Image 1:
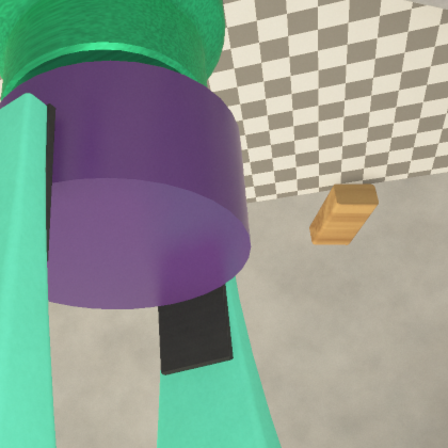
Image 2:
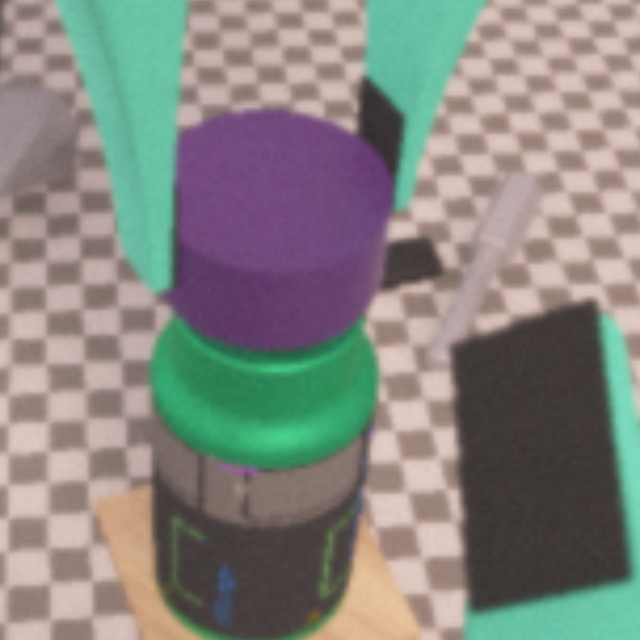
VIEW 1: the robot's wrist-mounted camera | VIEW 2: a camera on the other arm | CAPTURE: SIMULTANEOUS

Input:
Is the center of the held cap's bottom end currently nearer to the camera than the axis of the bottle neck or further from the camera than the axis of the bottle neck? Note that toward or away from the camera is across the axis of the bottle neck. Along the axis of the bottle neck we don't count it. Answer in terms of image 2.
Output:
further

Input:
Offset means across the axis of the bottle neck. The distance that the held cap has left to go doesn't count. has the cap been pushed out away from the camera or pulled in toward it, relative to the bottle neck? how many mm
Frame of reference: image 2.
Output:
pushed out away from the camera, 1.6 mm

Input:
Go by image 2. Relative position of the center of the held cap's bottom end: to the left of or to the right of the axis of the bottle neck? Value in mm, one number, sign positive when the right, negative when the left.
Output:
-0.9

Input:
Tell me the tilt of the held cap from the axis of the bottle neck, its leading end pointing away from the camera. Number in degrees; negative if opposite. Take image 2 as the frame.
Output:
1
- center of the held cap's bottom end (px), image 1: [112, 152]
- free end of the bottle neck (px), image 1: [104, 126]
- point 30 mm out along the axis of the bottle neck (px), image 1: [103, 280]
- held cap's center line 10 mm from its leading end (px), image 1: [111, 202]
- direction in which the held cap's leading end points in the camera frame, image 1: [0.02, -0.89, 0.46]
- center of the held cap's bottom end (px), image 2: [267, 265]
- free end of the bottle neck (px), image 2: [270, 296]
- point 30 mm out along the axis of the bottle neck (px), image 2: [277, 175]
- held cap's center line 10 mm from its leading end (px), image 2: [270, 226]
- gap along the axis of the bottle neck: 6.5 mm
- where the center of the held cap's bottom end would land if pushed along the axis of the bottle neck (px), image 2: [265, 289]
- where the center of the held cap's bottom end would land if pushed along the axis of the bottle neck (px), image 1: [112, 122]

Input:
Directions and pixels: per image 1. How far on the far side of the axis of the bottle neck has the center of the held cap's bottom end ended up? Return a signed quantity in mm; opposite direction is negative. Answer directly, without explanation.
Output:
-1.1
